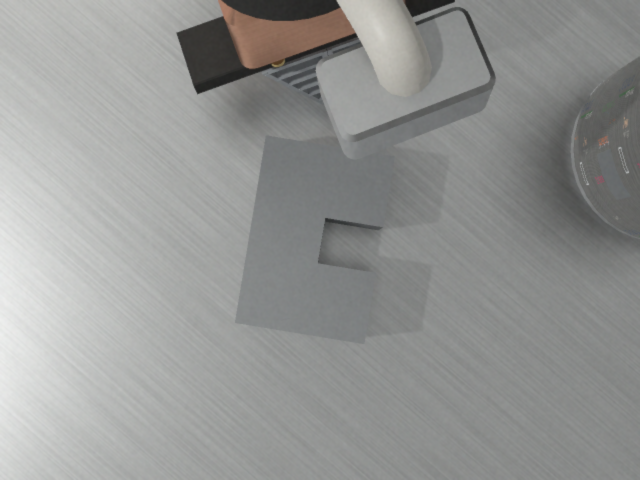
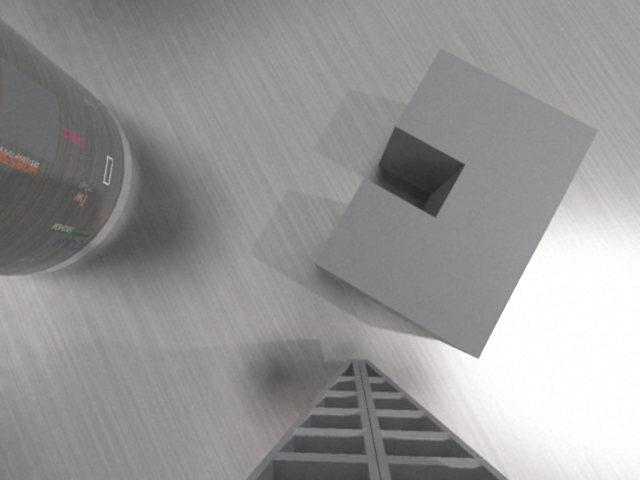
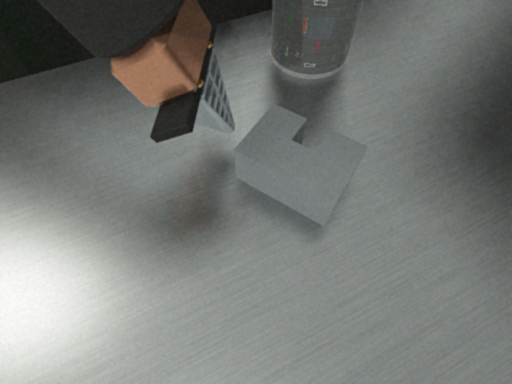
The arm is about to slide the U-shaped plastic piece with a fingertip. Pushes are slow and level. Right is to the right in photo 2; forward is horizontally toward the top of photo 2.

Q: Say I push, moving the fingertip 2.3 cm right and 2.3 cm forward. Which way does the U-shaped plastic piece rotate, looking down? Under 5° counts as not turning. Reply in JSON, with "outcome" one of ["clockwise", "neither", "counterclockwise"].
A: {"outcome": "counterclockwise"}

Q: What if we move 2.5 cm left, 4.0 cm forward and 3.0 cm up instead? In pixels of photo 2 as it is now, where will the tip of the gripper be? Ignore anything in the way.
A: [256, 213]
